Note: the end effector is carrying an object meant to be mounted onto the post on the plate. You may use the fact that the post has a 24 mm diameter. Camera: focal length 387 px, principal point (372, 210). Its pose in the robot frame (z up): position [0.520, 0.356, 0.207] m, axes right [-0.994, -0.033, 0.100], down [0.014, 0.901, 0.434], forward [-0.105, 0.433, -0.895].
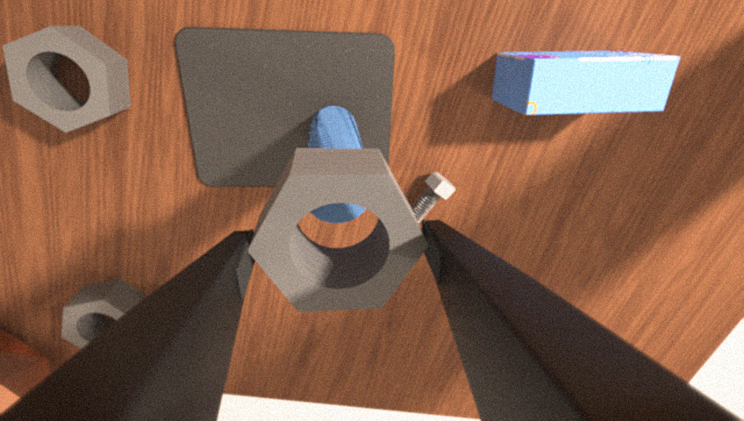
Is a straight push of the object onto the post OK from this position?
Yes. It's lined up and straight, so guide it straight on.
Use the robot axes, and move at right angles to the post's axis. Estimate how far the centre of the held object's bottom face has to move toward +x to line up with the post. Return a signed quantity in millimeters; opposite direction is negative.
0
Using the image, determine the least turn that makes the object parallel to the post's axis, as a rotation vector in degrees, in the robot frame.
[0, 0, 0]
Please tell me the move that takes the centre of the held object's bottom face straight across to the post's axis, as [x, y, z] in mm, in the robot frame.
[0.0, 0.1, 0.0]
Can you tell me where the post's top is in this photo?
(337, 192)
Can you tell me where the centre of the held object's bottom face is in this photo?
(338, 211)
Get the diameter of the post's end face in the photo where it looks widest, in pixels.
67 px
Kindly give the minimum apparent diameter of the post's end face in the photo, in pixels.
61 px
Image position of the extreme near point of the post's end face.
(335, 161)
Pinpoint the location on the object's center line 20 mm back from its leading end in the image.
(340, 247)
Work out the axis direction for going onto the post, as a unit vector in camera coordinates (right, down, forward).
[-0.10, -0.43, 0.90]
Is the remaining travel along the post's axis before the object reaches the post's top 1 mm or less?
No
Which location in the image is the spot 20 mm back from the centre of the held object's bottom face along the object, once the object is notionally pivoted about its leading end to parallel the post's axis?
(339, 247)
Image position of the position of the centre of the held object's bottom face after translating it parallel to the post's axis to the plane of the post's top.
(337, 192)
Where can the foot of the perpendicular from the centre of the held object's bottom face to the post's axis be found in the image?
(338, 212)
